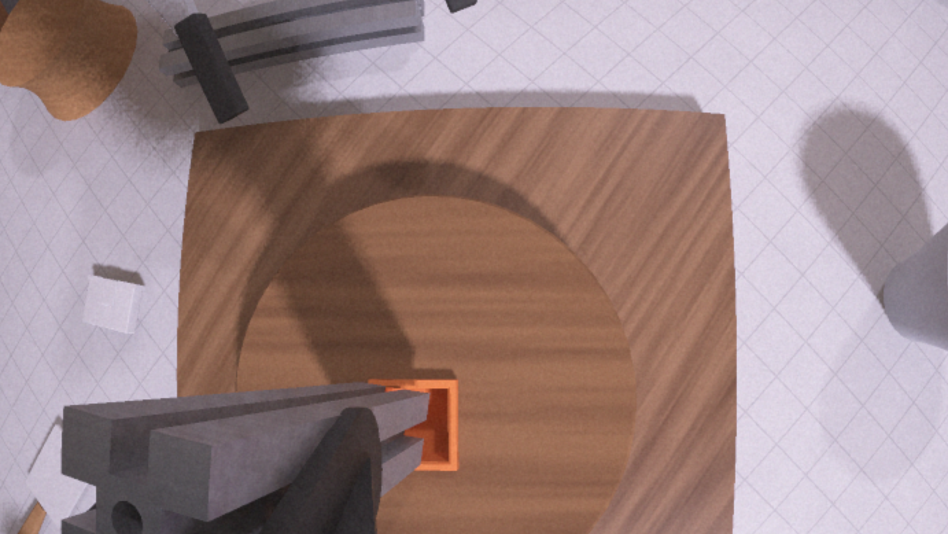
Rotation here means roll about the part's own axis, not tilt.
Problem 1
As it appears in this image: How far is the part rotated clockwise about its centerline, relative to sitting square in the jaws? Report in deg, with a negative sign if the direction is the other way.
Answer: 8
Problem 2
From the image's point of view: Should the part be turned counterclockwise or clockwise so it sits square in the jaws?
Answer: counterclockwise
